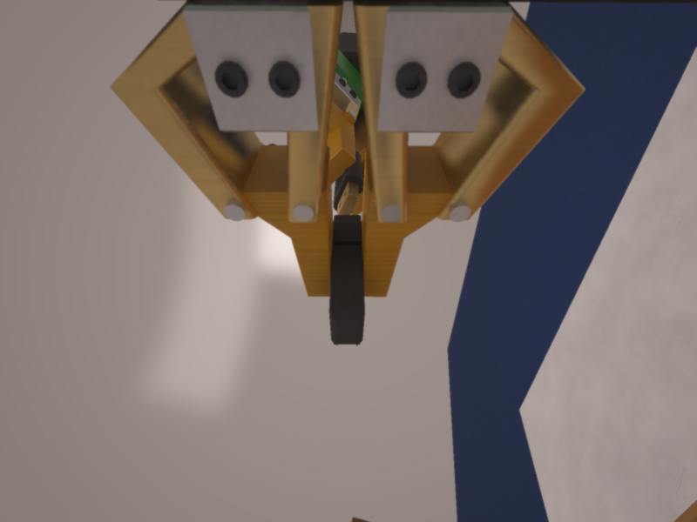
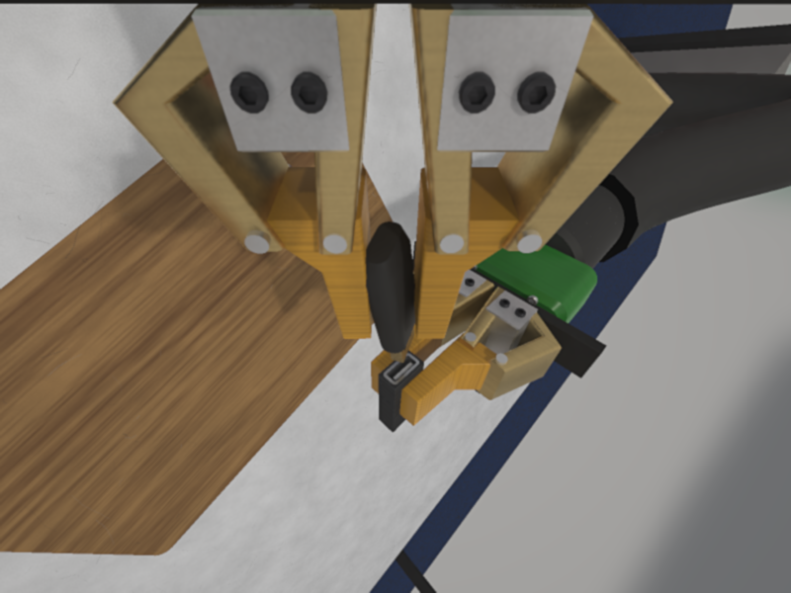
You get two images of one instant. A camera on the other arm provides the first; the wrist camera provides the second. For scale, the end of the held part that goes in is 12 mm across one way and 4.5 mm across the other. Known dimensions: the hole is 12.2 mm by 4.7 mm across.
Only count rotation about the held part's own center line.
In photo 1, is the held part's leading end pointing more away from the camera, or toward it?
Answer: Toward
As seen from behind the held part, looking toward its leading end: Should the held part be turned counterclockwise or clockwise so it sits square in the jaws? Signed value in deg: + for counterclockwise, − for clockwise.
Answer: 21
